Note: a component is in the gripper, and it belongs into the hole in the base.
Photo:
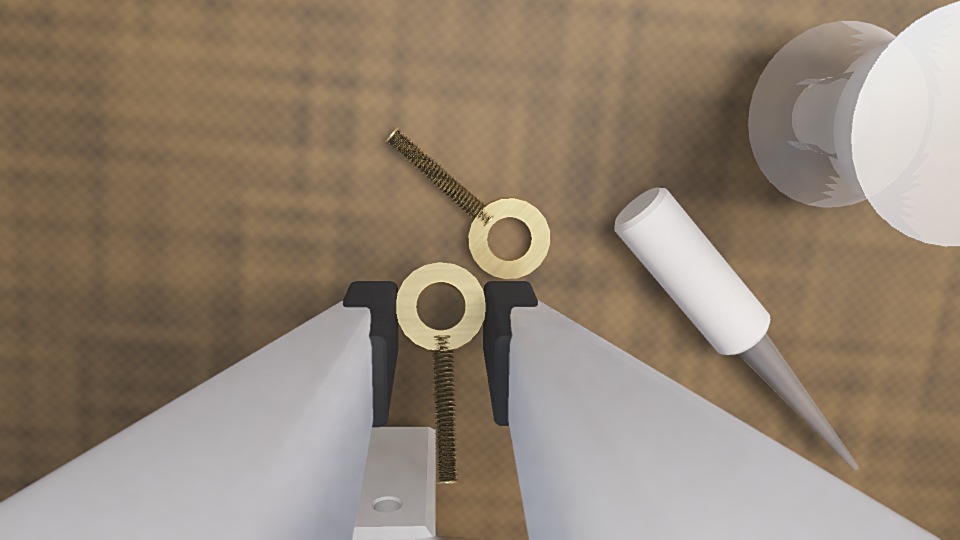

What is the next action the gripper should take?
Swing the component's tail end 27 deg toward the viewer, pivoting on its tip. Shift the component 10.1 mm to the left and 3.6 mm toward the viewer. Then push it straight in.

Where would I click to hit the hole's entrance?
[387, 504]

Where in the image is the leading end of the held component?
[447, 483]

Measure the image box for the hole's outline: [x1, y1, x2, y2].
[373, 497, 400, 511]

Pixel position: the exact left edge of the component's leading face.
[436, 483]

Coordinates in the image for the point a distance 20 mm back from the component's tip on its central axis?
[443, 366]

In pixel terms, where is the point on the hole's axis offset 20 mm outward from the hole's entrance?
[385, 390]

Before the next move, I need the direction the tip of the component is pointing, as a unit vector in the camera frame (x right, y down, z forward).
[0.05, 0.97, -0.24]

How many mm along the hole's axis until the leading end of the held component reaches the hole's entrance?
1.6 mm

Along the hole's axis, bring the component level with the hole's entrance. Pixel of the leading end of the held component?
[447, 491]

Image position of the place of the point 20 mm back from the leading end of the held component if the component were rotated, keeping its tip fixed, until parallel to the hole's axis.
[447, 372]
